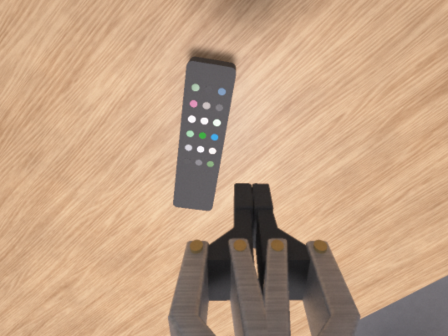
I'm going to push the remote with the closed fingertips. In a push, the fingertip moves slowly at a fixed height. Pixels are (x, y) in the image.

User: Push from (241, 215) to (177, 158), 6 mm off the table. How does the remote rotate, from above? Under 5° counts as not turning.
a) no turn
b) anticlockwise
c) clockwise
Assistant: c
